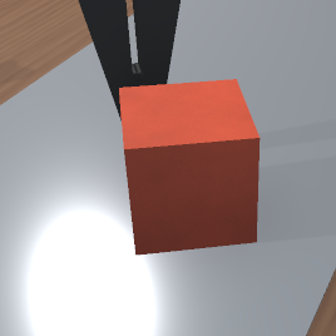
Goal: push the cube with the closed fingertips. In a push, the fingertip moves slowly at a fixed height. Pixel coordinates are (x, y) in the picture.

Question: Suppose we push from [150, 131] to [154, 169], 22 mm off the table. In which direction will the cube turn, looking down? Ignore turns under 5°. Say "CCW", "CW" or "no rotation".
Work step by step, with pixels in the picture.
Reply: In the picture, it goes mostly down.
The center of mass is at [187, 164]. Projected to the push's height, it's at [188, 177].
The push's line passes left of the center of mass.
Pushing down, left of the center of mass, turns it counterclockwise.
Answer: CCW
